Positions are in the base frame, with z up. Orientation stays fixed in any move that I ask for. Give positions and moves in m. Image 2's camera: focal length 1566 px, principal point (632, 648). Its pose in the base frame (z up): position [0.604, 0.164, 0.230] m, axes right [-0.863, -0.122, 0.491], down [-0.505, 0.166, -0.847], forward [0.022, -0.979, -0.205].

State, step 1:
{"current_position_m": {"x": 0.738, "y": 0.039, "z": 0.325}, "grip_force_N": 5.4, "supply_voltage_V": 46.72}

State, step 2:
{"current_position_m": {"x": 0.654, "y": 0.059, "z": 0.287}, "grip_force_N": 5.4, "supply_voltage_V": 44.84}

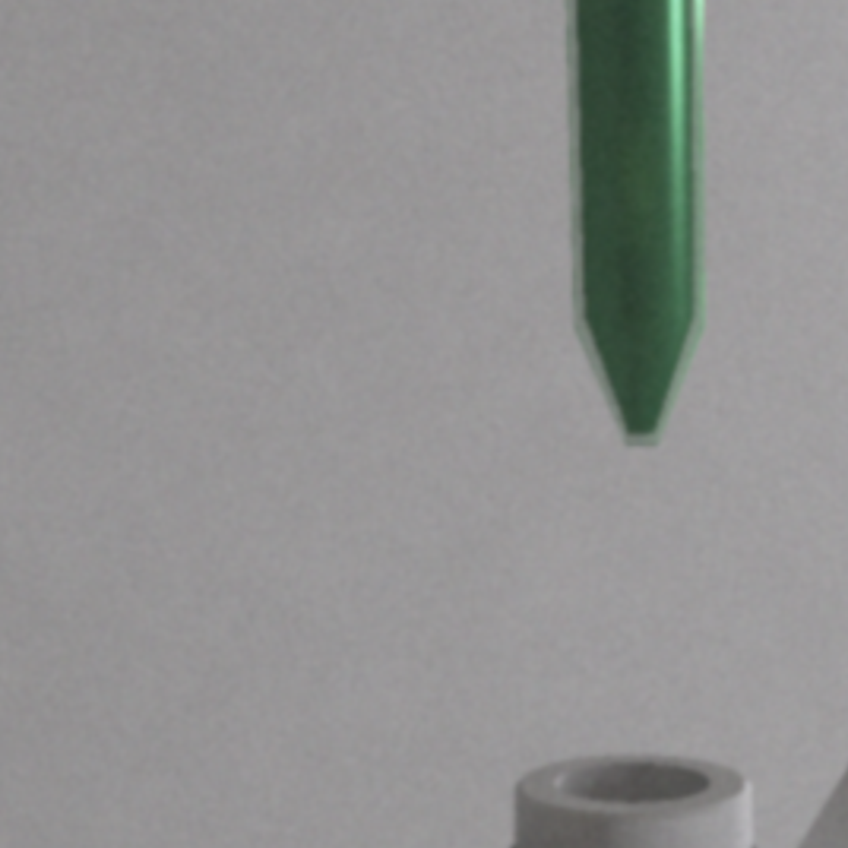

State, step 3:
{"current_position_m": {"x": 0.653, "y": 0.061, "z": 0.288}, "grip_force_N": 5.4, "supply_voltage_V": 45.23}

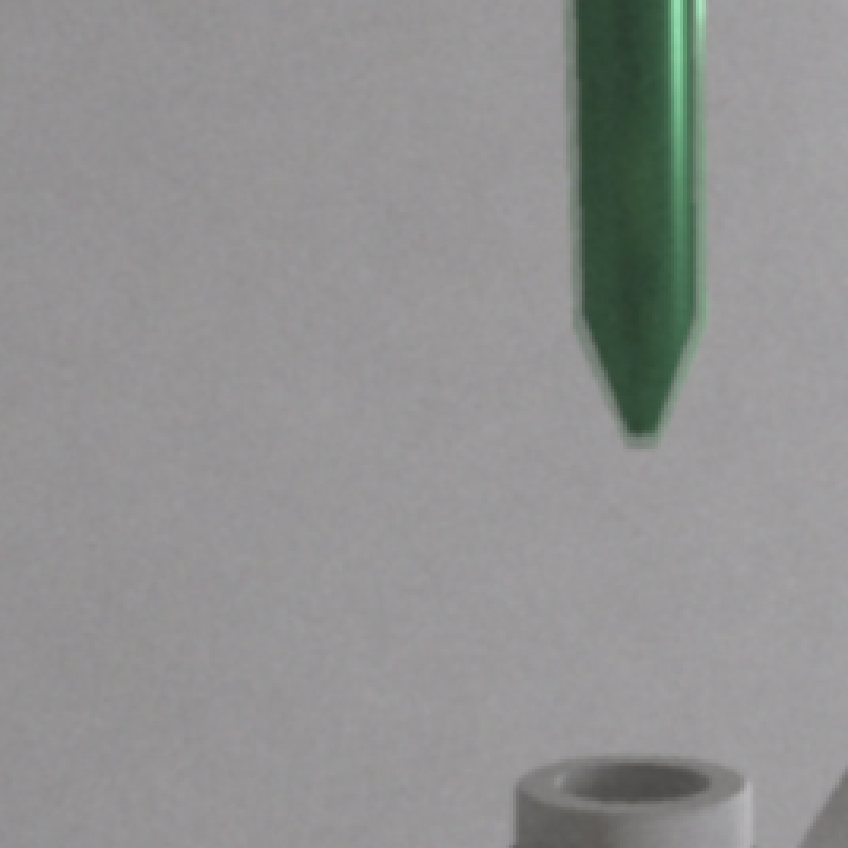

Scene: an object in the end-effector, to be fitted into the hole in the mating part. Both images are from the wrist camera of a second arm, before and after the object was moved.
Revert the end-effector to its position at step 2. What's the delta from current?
{"x": 0.001, "y": -0.002, "z": -0.001}
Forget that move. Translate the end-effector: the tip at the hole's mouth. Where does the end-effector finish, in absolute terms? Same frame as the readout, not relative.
{"x": 0.642, "y": 0.060, "z": 0.267}
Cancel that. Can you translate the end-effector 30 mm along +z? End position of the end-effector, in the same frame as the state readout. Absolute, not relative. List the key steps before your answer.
Now at {"x": 0.653, "y": 0.061, "z": 0.288}
Move by {"x": 0.000, "y": 0.000, "z": 0.030}
x: 0.653 + 0.000 = 0.653
y: 0.061 + 0.000 = 0.061
z: 0.288 + 0.030 = 0.318
Answer: {"x": 0.653, "y": 0.061, "z": 0.318}
